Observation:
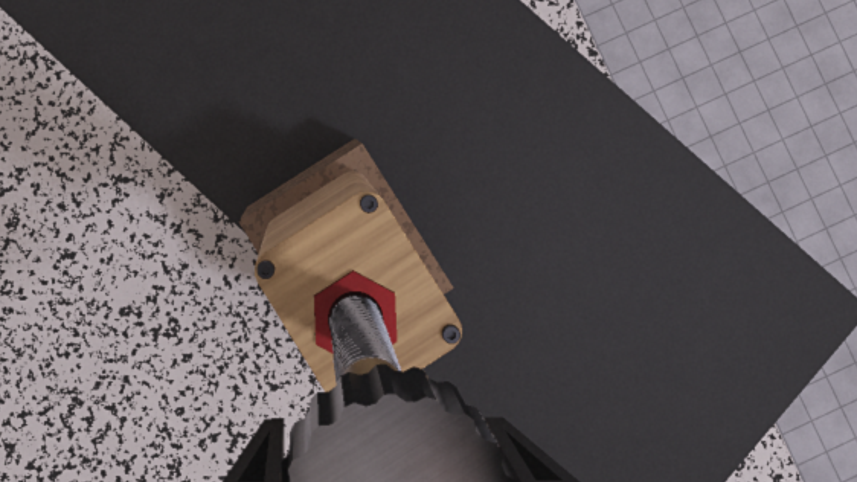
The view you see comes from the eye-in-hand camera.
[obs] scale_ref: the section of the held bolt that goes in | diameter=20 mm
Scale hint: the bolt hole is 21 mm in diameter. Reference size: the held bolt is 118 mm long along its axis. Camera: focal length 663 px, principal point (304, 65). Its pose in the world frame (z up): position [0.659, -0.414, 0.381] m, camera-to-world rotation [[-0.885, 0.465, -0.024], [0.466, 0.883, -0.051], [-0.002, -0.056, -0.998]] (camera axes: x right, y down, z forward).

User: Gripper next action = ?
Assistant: It's lined up and straight, so guide it straight in.
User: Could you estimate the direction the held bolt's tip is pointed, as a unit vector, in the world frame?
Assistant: [0.00, 0.00, -1.00]
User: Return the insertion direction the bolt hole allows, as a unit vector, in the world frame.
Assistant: [0.00, 0.00, -1.00]
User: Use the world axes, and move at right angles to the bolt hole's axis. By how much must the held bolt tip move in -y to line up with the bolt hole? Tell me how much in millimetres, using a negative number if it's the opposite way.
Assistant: 0
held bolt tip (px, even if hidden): (355, 321)
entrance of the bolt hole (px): (355, 319)
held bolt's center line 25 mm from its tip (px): (361, 345)
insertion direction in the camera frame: [0.00, 0.06, 1.00]
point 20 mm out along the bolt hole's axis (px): (359, 338)
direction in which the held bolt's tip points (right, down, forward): [0.00, 0.06, 1.00]
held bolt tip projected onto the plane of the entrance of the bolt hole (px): (355, 320)
